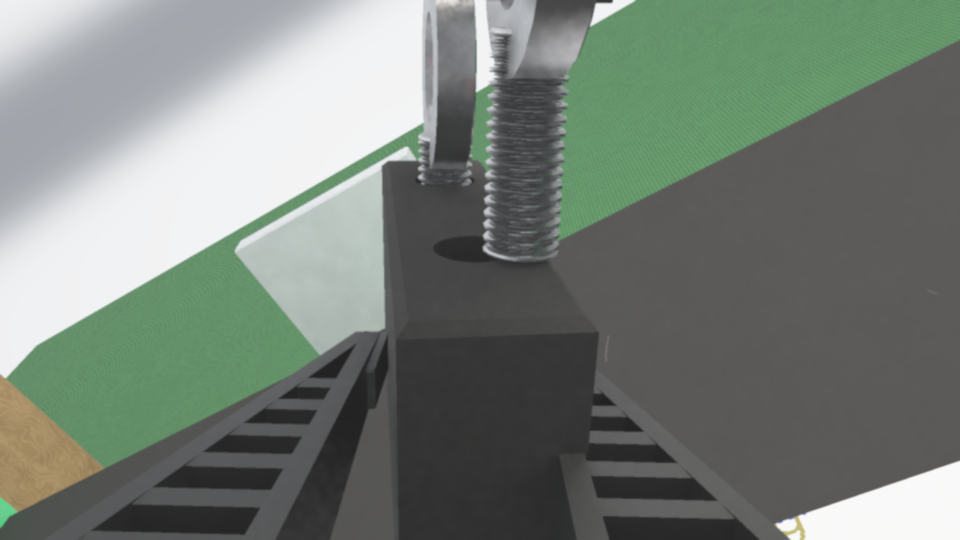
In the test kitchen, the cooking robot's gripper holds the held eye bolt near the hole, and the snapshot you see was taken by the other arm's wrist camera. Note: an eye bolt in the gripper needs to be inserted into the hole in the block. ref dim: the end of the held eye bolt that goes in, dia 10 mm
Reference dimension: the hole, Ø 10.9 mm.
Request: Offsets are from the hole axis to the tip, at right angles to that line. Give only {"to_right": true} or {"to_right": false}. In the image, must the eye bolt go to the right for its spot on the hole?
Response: {"to_right": false}

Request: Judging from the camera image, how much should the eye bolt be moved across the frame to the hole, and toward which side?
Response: 6 mm toward the left

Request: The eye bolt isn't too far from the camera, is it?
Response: No, it isn't.

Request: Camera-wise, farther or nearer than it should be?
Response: Nearer
